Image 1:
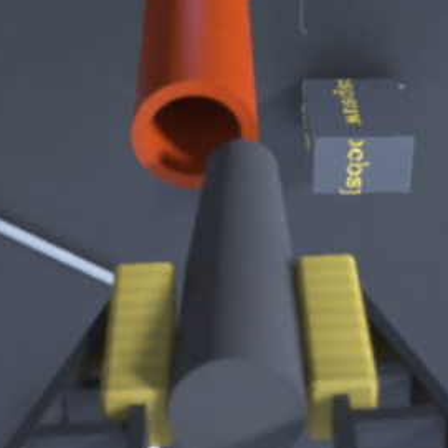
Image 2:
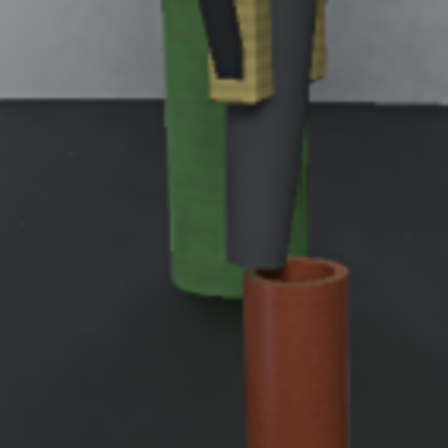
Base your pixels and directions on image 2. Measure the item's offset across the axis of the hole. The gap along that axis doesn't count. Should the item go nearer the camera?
No
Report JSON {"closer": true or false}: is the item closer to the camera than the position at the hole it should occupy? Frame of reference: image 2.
{"closer": true}
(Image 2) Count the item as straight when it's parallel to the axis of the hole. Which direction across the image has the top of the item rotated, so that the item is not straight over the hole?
Right
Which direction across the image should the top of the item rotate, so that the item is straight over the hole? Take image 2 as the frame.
Left
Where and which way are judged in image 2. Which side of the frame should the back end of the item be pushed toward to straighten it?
Left
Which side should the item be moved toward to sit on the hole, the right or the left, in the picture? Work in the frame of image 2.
right
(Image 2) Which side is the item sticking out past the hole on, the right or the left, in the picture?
left
